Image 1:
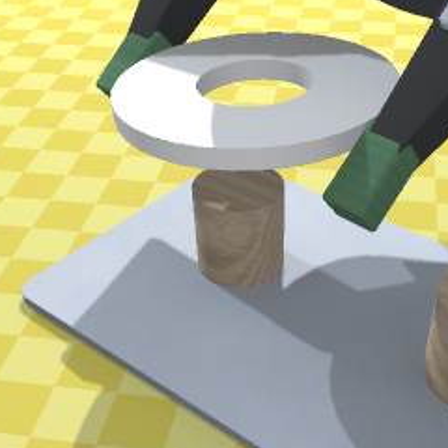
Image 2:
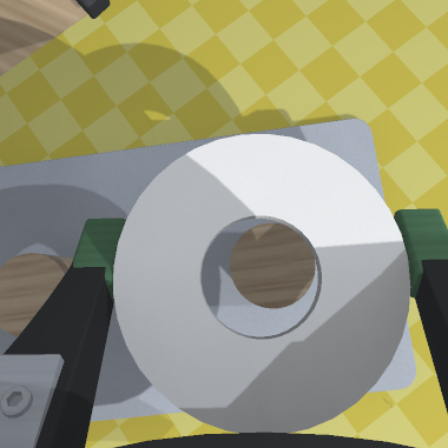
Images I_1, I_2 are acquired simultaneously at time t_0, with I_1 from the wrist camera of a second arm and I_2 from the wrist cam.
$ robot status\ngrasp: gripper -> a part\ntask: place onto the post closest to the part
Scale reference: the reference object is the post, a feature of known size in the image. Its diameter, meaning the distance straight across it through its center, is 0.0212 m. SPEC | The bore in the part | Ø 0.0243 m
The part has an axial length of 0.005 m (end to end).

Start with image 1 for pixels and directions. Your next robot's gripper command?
Swing the part's top 2° to the right and 2° toward the viewer, pivoting on its bottom. Move the part 4.4 mm to the left. Then push it straight on.
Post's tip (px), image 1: [238, 185]
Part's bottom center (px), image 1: [256, 102]
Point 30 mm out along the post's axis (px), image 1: [233, 57]
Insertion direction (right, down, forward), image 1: [0.01, 0.75, 0.66]
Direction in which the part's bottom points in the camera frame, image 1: [0.05, 0.78, 0.62]
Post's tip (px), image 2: [272, 265]
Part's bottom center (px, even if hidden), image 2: [259, 276]
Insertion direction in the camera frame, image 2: [0.08, 0.19, 0.98]
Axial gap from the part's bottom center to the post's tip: 20.4 mm
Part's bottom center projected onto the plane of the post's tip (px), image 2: [259, 277]
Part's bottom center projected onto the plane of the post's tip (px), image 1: [257, 186]
